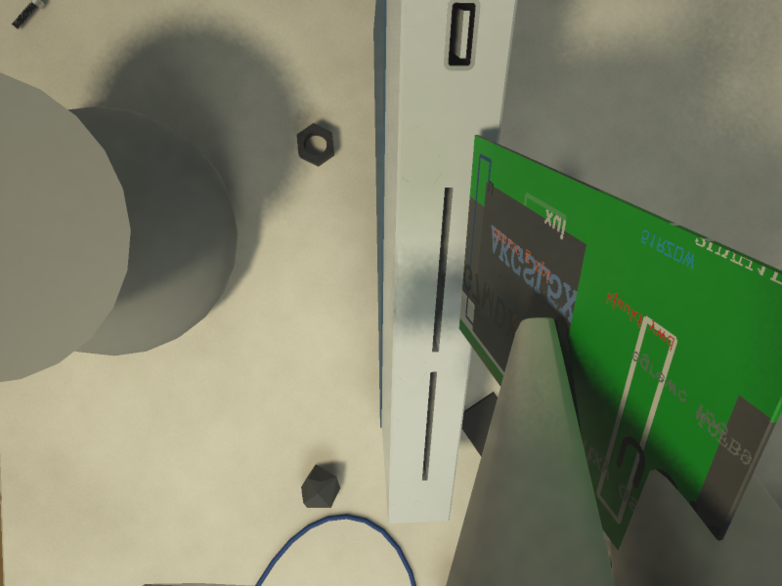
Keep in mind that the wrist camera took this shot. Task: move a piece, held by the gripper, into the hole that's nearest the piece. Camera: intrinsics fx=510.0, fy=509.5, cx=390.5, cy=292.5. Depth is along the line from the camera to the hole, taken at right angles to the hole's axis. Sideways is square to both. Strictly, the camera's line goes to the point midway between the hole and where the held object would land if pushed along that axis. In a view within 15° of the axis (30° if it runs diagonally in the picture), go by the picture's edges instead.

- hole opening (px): [441, 278]
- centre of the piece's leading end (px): [467, 240]
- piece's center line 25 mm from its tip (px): [509, 280]
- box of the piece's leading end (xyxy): [459, 140, 477, 324]
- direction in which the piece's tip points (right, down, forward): [-0.25, -0.44, 0.86]
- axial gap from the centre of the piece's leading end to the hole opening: 7.6 mm
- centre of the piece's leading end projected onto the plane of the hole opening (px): [462, 228]
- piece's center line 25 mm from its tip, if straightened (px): [489, 290]
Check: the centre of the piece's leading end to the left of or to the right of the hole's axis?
right
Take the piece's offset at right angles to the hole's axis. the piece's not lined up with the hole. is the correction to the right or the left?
to the left
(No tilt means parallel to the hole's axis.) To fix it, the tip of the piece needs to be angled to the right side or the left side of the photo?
It needs to be angled to the right side.
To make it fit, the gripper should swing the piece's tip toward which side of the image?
Right
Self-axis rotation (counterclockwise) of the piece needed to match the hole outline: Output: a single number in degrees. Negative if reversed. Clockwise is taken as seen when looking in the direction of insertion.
0
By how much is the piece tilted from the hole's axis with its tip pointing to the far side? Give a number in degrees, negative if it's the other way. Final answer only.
1
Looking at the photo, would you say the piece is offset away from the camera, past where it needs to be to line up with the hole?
No
